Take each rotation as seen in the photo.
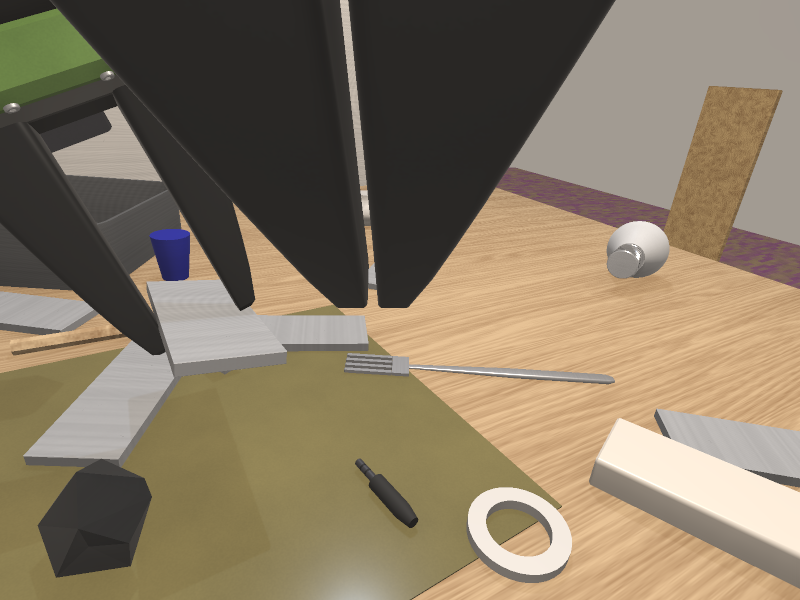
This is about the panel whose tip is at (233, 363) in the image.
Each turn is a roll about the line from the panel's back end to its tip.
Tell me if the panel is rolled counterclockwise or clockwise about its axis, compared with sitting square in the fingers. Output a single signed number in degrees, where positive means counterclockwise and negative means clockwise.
-28

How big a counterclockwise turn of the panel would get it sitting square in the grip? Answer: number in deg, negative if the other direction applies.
28
